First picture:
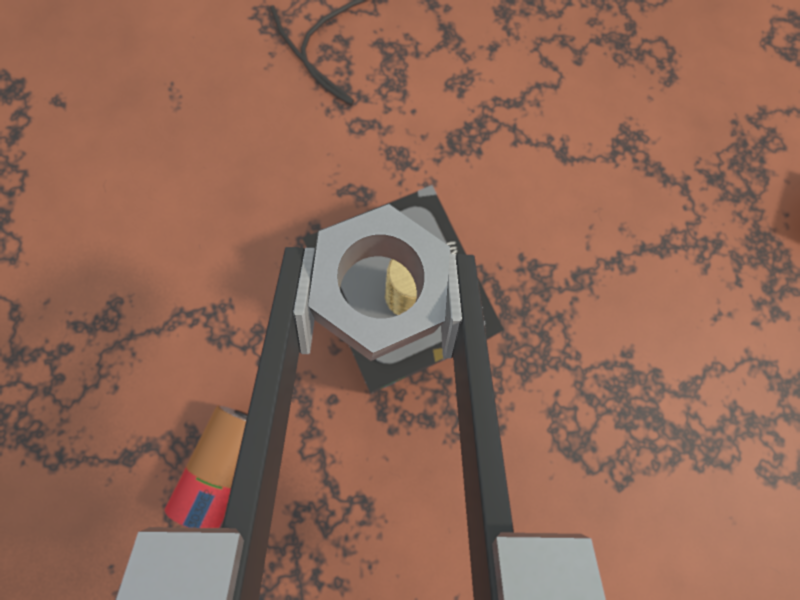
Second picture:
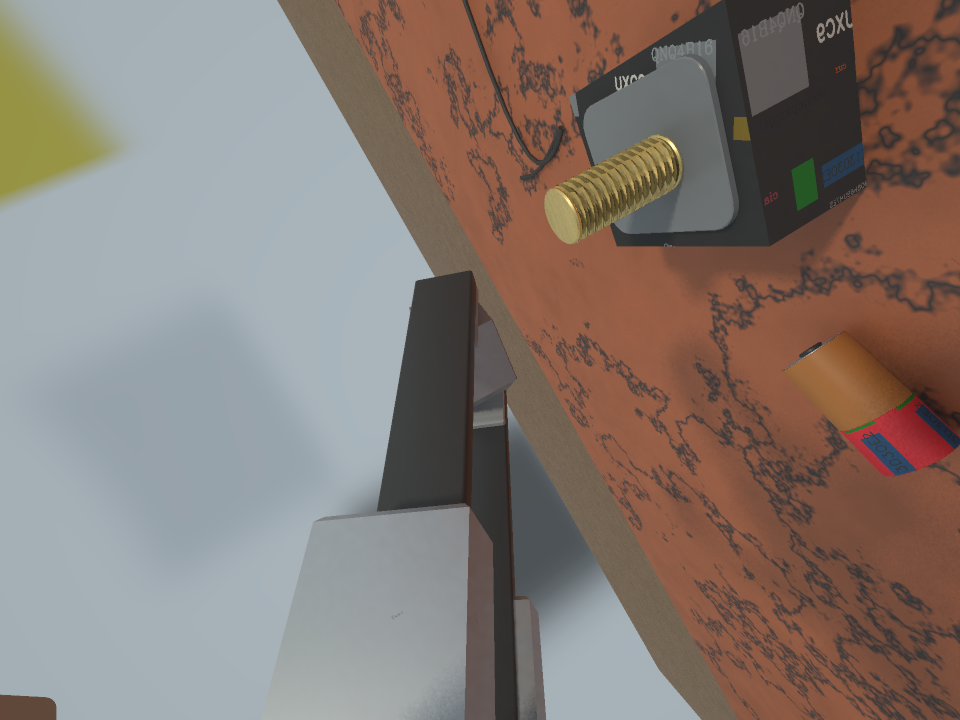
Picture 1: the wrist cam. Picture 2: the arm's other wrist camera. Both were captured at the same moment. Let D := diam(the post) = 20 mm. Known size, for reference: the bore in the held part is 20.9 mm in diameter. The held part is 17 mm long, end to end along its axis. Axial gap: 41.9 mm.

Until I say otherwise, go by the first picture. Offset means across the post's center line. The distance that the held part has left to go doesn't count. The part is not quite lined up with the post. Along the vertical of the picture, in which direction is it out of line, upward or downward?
Downward

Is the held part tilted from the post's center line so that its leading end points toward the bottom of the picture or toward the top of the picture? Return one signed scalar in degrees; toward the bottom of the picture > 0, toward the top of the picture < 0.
2

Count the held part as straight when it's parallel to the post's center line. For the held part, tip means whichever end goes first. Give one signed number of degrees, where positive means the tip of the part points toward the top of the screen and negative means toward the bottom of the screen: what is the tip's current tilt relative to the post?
-2

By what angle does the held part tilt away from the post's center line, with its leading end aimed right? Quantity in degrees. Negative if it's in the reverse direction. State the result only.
-2

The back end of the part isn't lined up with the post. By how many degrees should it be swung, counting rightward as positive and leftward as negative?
-2°
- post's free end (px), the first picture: (414, 271)
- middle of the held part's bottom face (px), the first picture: (378, 293)
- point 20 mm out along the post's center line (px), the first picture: (419, 255)
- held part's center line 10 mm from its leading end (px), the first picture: (379, 283)
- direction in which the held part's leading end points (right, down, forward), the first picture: [-0.09, 0.24, 0.97]
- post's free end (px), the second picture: (560, 218)
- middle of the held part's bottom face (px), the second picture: (486, 337)
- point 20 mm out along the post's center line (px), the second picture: (508, 245)
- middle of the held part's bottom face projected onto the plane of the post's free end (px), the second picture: (597, 273)
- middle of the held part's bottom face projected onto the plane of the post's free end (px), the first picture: (377, 319)

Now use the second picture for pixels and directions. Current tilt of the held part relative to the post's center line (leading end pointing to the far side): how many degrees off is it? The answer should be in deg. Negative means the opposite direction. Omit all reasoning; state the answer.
0
